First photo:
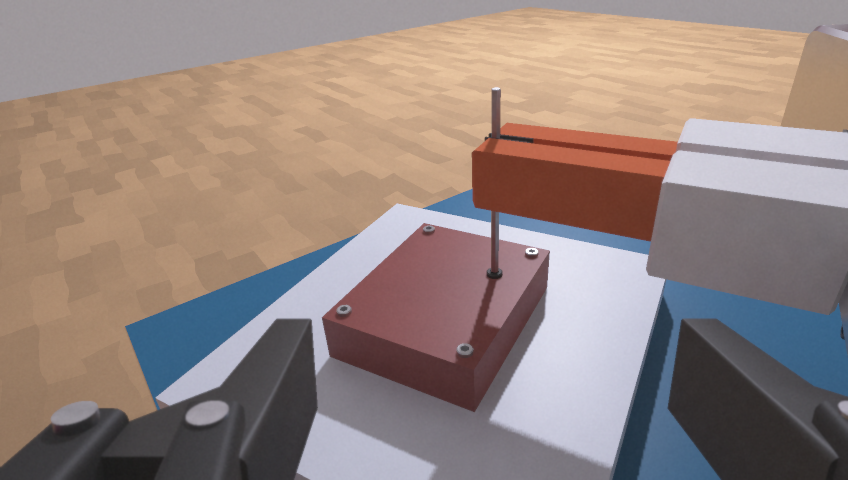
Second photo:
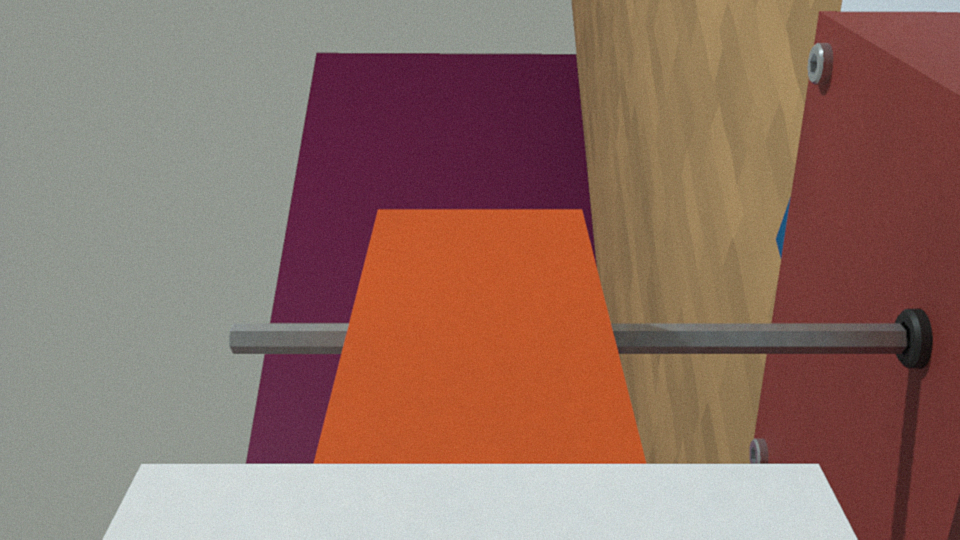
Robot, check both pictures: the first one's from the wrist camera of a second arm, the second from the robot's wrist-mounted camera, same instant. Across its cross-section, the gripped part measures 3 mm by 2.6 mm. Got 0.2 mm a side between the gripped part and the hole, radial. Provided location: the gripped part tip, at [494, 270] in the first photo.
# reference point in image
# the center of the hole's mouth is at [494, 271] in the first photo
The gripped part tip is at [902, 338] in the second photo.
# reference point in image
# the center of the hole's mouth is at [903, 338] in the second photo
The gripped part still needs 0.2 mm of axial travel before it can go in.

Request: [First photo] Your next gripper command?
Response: It's lined up and straight, so guide it straight in.
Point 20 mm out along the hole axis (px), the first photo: [495, 223]
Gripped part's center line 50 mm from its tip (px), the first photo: [495, 140]
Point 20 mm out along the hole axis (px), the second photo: [701, 337]
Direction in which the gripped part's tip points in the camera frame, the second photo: [1.00, 0.00, 0.00]
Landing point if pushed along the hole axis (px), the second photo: [903, 338]
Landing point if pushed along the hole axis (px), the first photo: [494, 271]
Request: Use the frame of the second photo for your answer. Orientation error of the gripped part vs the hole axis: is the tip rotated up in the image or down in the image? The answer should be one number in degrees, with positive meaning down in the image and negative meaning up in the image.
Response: -0.2
